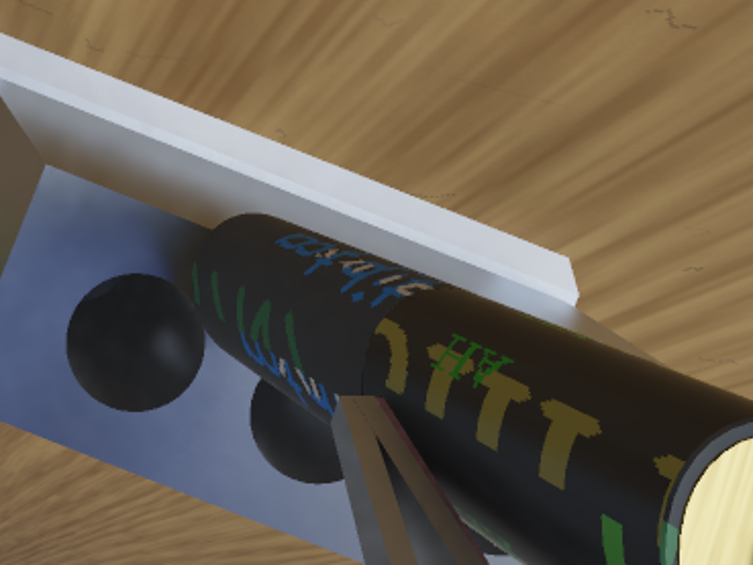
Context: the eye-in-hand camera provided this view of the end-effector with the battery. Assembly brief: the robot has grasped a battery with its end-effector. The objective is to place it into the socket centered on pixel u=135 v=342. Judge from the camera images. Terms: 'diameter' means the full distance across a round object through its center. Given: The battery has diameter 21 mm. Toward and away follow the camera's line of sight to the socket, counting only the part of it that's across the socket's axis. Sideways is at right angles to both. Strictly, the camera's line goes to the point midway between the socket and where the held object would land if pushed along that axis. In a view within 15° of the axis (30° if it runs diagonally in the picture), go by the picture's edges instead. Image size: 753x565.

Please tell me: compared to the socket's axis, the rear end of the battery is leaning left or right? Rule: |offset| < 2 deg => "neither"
right

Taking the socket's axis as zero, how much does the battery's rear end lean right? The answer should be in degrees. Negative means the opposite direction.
11
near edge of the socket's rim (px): (93, 288)
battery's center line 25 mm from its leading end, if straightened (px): (361, 395)
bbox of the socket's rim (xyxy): [65, 273, 205, 411]

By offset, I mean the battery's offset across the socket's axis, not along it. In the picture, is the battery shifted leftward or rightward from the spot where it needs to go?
It's shifted rightward.

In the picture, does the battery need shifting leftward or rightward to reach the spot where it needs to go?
It needs shifting leftward.
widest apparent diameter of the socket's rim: 139 px
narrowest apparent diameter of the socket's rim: 137 px

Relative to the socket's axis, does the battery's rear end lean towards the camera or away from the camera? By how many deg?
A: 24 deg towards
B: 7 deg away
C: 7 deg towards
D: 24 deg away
C
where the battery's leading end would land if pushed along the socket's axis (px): (246, 275)
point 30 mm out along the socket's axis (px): (225, 490)
